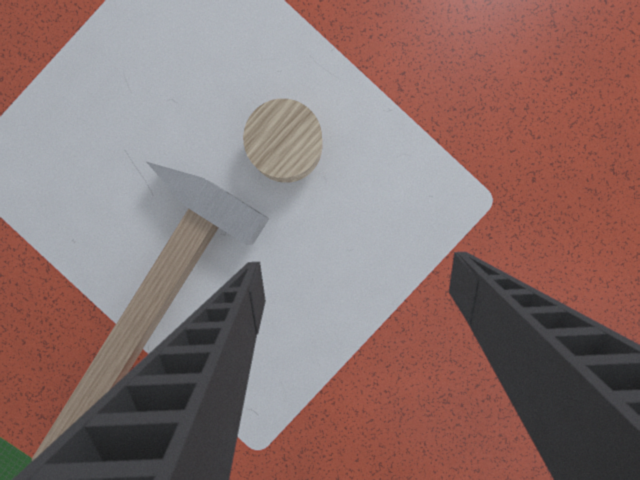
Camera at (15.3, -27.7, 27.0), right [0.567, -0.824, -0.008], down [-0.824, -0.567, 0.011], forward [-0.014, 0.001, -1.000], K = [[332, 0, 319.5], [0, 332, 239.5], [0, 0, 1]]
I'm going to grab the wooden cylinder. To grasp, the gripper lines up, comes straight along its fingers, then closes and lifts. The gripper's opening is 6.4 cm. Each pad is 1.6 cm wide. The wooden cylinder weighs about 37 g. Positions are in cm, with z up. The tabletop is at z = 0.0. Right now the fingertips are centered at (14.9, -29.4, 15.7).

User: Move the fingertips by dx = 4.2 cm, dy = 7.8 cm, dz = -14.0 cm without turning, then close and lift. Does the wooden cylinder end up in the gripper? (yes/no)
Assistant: yes

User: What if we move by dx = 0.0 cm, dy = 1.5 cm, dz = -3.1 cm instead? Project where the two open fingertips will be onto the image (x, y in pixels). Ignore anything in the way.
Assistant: (247, 252) and (394, 245)

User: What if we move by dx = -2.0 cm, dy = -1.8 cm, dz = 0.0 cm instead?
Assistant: (273, 358) and (461, 349)

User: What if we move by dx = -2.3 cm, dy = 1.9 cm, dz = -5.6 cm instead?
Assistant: (227, 283) and (352, 277)

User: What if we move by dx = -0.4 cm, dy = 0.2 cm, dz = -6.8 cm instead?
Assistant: (277, 269) and (395, 263)

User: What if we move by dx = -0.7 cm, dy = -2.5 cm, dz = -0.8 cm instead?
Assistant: (313, 332) and (489, 324)

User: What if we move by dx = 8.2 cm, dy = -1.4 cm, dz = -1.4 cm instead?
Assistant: (422, 119) and (591, 110)

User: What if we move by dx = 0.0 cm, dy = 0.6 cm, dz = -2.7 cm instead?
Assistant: (262, 264) and (414, 257)
